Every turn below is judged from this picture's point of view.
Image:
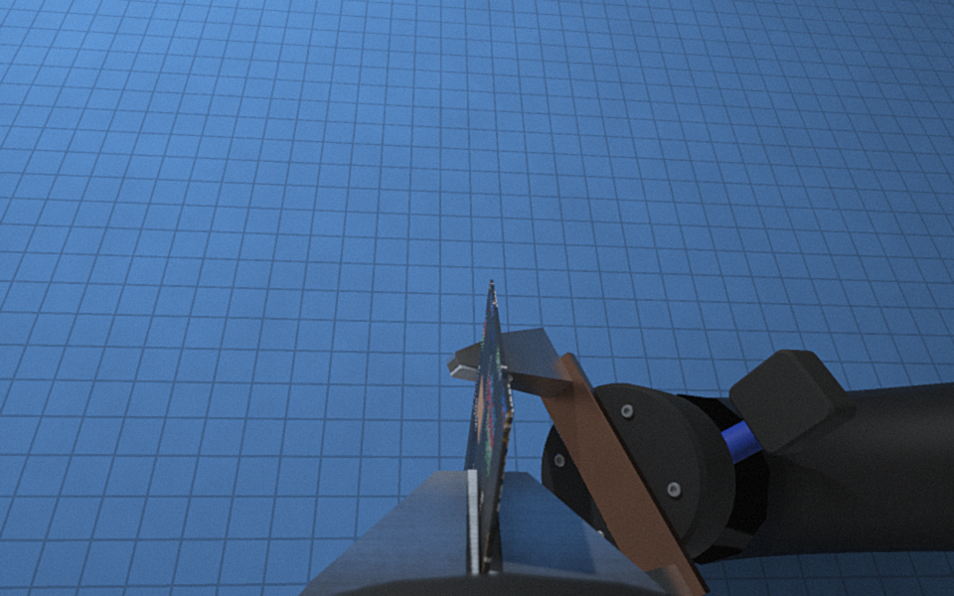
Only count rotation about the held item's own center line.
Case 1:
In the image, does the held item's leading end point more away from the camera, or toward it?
Away

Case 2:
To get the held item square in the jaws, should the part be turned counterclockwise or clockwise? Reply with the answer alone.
Counterclockwise

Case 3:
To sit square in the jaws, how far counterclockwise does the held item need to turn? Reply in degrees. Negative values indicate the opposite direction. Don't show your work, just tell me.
7
